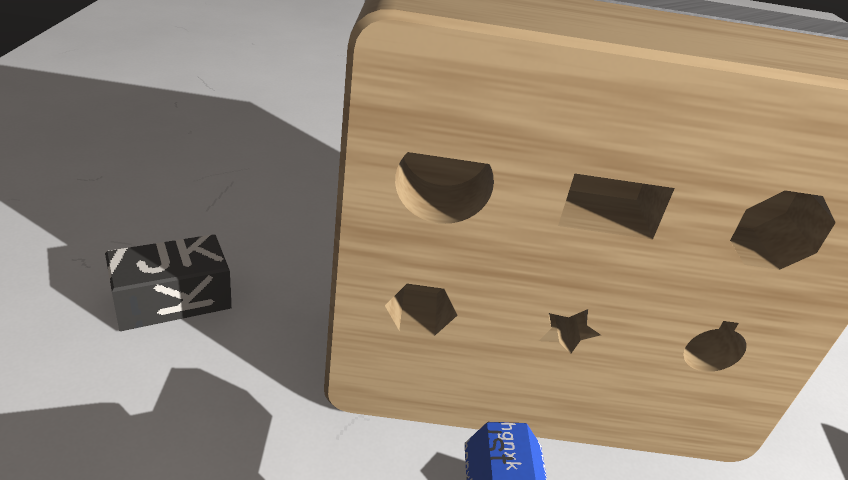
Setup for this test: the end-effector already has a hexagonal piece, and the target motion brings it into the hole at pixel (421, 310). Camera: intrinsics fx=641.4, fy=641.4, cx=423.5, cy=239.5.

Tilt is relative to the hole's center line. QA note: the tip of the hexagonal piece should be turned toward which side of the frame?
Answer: Right
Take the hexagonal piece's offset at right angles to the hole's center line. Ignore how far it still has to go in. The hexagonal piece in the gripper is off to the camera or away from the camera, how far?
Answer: Away from the camera, 2.9 mm.
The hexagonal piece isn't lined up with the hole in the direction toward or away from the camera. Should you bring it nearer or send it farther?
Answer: Nearer
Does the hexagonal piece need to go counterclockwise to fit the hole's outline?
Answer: No
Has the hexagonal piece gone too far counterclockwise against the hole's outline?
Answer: Yes
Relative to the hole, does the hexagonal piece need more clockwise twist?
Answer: Yes.
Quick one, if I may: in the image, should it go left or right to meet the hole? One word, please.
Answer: left
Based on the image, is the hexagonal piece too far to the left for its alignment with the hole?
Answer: No
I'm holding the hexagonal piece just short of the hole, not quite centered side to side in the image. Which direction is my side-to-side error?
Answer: Rightward.
